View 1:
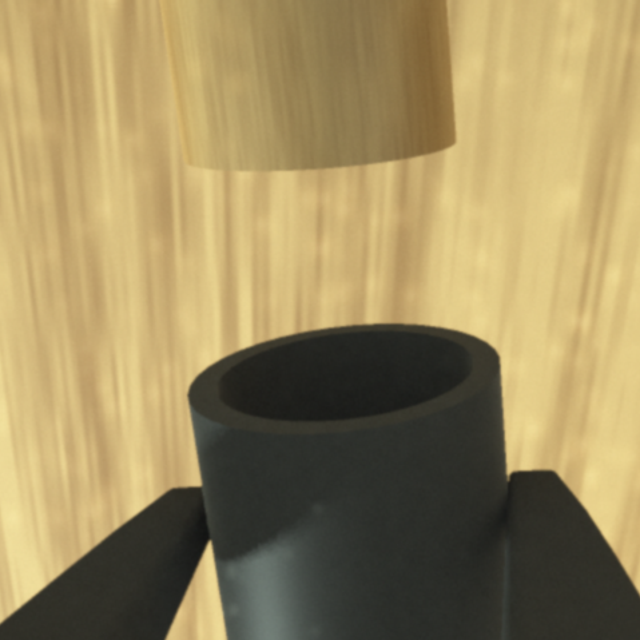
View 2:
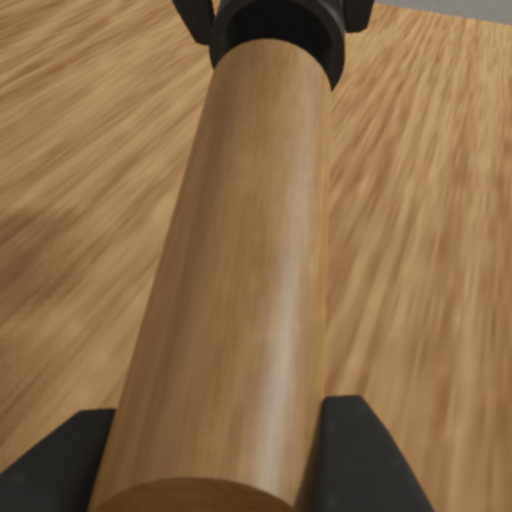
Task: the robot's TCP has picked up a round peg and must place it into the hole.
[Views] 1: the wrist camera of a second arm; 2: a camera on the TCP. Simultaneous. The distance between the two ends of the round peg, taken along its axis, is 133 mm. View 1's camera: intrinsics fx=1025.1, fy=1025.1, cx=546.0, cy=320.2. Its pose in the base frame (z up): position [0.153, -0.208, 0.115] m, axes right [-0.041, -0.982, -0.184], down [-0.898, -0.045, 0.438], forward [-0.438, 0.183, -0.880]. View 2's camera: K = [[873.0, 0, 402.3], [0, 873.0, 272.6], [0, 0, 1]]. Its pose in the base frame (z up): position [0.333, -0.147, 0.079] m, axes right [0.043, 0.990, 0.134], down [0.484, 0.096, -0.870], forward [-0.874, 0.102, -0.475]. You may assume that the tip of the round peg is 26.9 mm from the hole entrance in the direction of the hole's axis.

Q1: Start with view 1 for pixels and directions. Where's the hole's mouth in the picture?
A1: [347, 371]

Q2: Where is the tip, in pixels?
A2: [323, 148]

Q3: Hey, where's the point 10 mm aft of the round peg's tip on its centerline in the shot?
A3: [313, 57]

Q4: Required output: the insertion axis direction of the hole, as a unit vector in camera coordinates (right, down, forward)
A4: [0.04, 0.95, 0.31]

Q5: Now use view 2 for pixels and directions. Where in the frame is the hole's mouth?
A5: [277, 53]

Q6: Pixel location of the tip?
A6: [270, 97]

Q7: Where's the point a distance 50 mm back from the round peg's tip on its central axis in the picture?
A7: [254, 205]

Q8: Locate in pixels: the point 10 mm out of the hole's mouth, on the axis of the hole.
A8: [275, 68]

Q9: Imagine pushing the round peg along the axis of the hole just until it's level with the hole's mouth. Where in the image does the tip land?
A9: [277, 53]

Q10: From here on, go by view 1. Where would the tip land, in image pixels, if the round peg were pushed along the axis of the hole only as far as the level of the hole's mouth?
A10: [347, 371]
